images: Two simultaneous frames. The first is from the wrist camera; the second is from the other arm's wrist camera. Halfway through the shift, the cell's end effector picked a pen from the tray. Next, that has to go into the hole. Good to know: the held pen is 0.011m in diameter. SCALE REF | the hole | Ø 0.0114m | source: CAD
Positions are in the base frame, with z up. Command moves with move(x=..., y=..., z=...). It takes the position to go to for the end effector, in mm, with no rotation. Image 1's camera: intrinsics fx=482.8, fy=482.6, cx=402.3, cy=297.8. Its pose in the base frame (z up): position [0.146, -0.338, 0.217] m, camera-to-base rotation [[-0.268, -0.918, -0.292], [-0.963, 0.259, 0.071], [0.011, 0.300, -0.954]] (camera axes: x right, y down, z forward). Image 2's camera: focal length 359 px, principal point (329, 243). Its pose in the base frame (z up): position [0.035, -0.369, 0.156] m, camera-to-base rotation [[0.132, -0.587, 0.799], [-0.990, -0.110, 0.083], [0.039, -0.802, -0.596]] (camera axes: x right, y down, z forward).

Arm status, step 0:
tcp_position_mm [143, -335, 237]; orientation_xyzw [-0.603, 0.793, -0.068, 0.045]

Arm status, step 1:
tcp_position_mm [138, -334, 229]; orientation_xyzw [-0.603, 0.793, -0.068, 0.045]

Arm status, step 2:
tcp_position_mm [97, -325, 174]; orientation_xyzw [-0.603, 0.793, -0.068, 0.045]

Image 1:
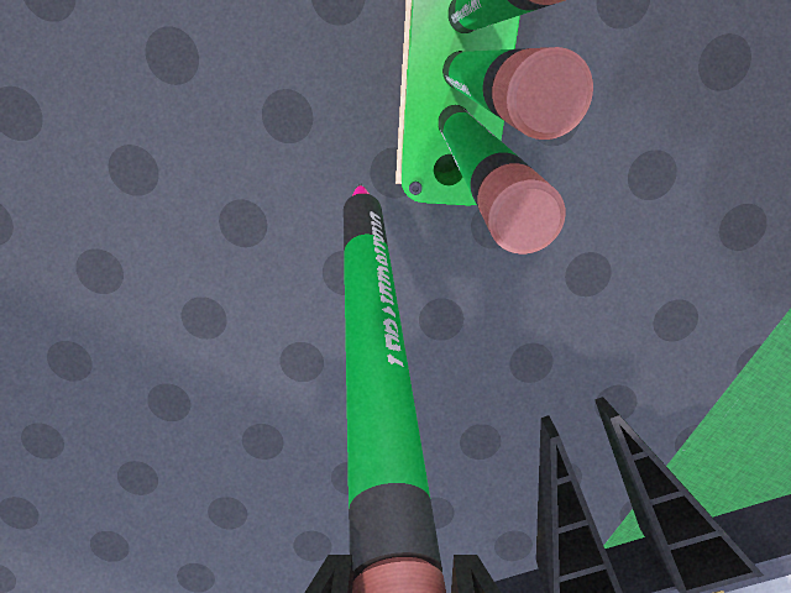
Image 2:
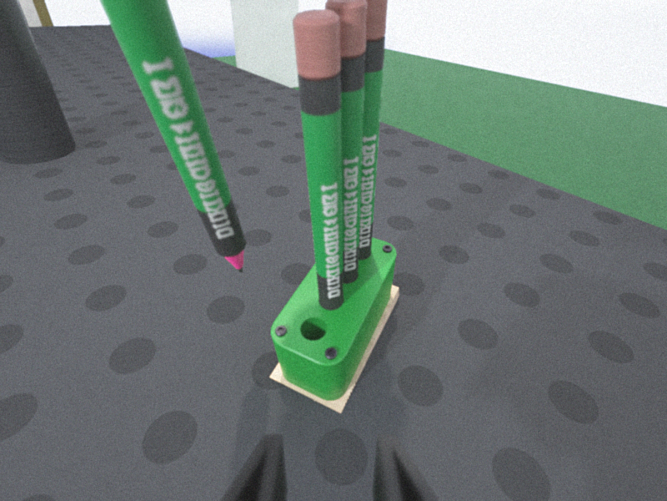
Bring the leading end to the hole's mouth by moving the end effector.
move(x=92, y=-355, z=151)
